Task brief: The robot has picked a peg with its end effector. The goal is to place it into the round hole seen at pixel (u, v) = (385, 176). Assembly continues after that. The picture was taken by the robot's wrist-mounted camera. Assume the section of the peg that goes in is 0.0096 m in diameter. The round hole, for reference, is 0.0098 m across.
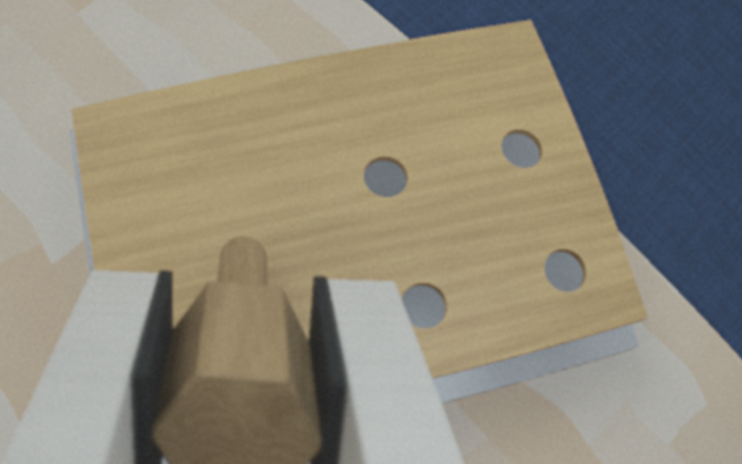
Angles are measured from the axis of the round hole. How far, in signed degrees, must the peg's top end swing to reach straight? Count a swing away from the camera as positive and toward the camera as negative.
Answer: +40°

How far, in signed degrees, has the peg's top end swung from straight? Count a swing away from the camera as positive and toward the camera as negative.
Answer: -40°

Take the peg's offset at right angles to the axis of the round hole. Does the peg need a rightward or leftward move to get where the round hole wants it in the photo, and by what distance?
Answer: Rightward, 27.7 mm

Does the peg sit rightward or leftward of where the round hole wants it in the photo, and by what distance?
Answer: Leftward, 27.7 mm

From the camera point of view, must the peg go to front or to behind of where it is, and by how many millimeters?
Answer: To behind, 23.8 mm

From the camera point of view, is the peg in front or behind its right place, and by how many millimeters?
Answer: In front, 23.8 mm

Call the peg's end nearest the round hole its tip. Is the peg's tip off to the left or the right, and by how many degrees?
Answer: The left, 6°
